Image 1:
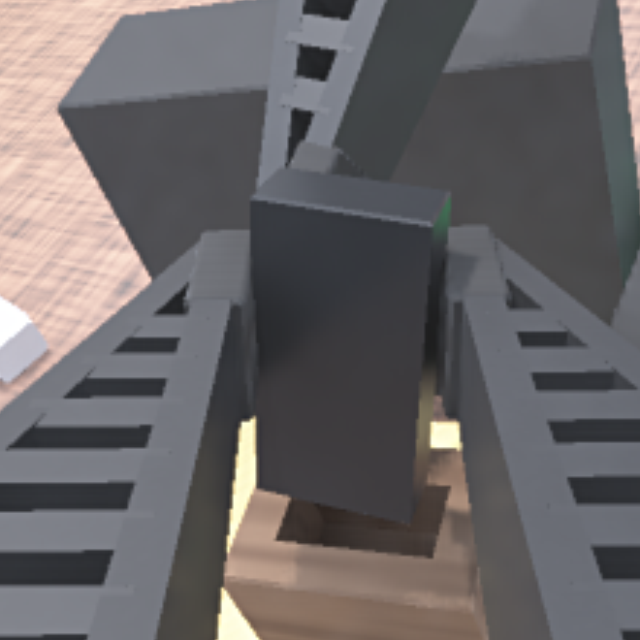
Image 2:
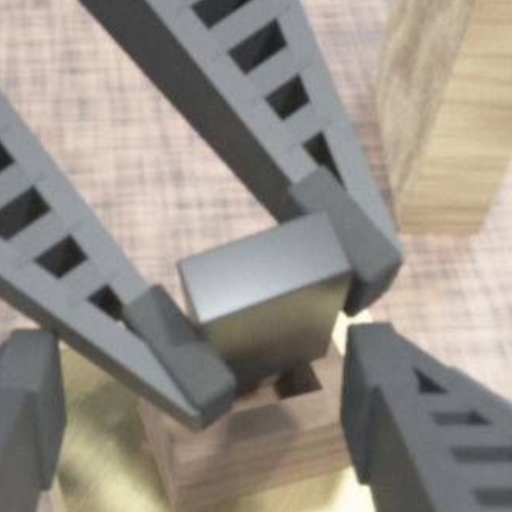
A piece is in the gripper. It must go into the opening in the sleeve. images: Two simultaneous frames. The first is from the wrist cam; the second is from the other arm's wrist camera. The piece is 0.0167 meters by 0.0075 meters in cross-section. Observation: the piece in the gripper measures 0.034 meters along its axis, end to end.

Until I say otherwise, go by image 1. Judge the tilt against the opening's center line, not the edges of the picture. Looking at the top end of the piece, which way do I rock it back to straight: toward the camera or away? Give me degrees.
Toward the camera, 8°
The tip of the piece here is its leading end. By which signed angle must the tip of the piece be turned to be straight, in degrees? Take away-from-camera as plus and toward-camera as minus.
+8°
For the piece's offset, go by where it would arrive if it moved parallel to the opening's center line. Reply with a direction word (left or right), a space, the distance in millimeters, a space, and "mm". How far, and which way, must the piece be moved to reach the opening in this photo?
right 0.7 mm
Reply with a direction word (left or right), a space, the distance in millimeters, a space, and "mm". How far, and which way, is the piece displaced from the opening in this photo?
left 0.7 mm
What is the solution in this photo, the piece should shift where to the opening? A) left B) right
B
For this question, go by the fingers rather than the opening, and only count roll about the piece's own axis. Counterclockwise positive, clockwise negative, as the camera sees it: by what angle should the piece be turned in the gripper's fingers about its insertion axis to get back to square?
18°
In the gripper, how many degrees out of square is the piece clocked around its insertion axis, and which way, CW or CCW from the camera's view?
18° CW
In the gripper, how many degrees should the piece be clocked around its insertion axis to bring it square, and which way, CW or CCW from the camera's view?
18° CCW
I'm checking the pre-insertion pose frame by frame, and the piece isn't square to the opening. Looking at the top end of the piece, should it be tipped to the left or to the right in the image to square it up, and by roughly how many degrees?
To the left, about 21°
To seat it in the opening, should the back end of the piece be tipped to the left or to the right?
left
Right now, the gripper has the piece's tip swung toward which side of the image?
Left
